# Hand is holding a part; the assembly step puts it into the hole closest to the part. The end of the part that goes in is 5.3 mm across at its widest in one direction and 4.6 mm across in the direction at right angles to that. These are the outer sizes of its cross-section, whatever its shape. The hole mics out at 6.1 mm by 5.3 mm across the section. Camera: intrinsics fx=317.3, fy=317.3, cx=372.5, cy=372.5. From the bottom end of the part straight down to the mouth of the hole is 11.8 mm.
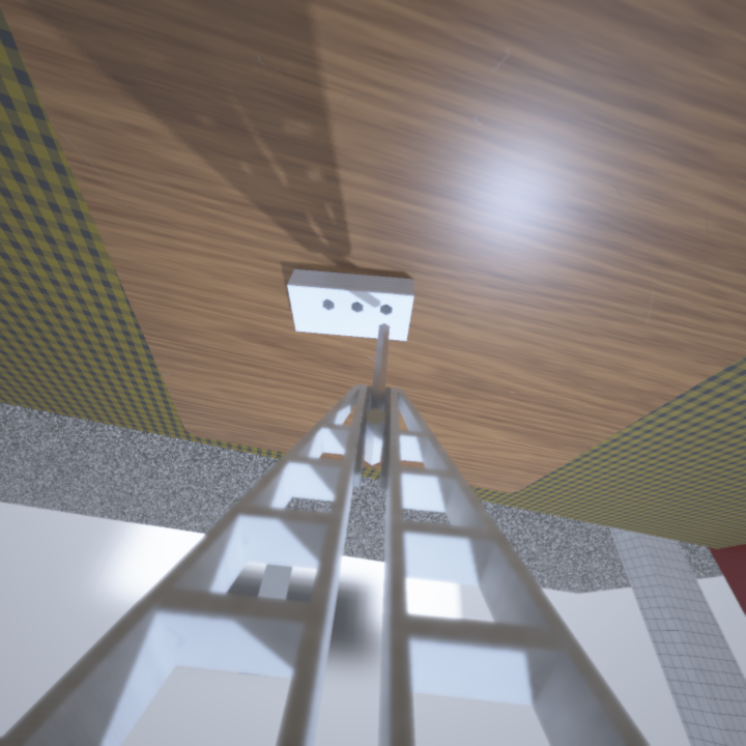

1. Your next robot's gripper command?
It's lined up and straight, so slide it straight in.
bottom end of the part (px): (384, 327)
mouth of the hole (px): (385, 310)
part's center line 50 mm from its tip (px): (374, 430)
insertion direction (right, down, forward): [0.08, -0.75, 0.65]
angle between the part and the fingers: 25°
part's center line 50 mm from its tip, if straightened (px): (374, 430)
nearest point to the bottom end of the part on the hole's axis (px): (384, 327)
